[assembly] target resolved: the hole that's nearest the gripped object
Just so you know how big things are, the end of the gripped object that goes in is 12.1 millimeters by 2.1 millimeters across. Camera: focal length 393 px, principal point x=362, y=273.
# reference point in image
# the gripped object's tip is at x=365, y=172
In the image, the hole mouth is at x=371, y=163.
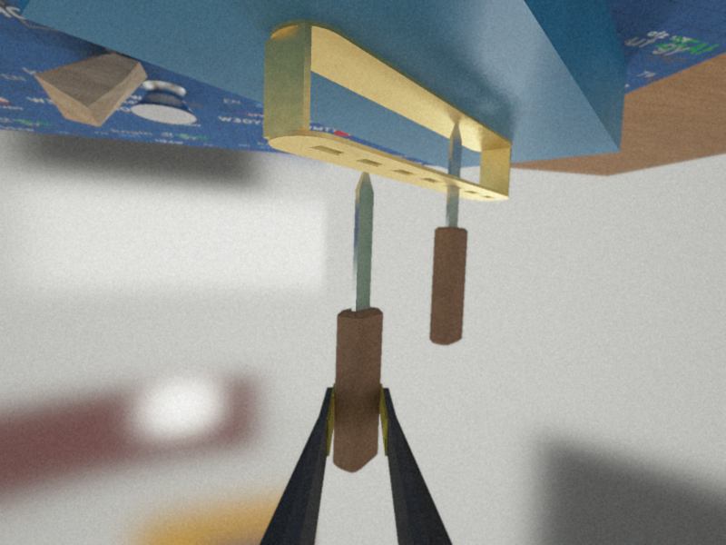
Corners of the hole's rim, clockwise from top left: x=356, y=160, x=365, y=159, x=386, y=165, x=377, y=166
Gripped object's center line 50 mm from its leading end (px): x=361, y=288
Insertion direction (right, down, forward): [0.03, -1.00, -0.07]
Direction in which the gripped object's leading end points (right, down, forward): [0.03, -1.00, -0.07]
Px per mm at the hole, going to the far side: 0.5
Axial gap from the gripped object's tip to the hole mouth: 4.8 mm
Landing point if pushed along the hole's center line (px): x=366, y=161
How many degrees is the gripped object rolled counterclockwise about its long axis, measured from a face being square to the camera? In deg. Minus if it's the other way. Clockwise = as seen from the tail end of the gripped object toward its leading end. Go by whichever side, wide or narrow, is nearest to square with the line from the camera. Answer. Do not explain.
+31
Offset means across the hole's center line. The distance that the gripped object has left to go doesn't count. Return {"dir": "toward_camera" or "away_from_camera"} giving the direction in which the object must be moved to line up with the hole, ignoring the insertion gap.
{"dir": "away_from_camera"}
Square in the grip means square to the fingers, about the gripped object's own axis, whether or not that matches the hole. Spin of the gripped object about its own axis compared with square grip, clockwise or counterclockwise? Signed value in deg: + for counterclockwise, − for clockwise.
+32
